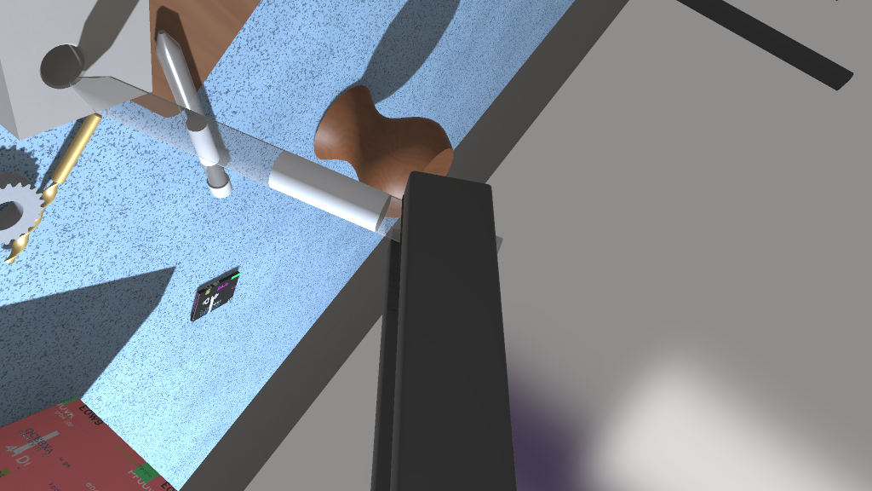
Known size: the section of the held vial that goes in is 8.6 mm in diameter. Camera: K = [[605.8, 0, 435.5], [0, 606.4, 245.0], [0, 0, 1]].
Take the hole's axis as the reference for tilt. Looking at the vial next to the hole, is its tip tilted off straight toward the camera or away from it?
Its tip is tilted off toward the camera.
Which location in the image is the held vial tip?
(73, 81)
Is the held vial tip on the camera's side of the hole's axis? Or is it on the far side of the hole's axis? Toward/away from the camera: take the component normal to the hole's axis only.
Far side
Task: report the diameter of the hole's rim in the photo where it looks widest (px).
47 px
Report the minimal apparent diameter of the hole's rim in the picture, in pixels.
38 px
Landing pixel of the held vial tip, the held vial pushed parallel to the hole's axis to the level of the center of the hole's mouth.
(71, 80)
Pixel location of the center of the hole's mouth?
(64, 66)
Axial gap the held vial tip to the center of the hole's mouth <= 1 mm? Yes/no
Yes
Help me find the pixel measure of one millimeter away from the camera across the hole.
4.0
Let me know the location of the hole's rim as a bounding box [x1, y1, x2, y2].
[42, 45, 86, 86]
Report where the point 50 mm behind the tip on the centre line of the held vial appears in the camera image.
(282, 170)
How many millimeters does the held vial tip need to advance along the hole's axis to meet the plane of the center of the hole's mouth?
0.5 mm
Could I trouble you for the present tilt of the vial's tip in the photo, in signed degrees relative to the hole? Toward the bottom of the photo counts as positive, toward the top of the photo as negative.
+14°
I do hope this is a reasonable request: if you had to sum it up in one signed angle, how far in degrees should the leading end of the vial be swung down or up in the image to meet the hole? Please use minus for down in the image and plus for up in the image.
+14°
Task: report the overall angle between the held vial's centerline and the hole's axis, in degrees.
16°
